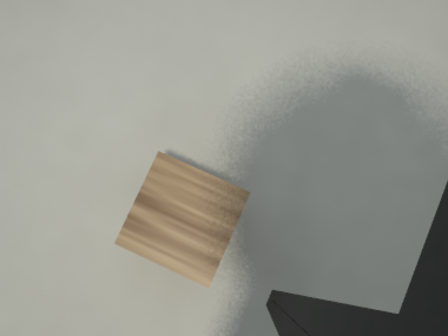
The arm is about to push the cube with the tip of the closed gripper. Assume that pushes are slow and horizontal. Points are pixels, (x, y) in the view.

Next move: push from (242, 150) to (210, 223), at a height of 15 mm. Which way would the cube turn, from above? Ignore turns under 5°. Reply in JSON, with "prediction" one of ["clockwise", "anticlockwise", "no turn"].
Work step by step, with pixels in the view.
In the view, it goes mostly down.
The center of mass is at (184, 219).
The push's line passes right of the center of mass.
Pushing down, right of the center of mass, turns it clockwise.
Answer: {"prediction": "clockwise"}
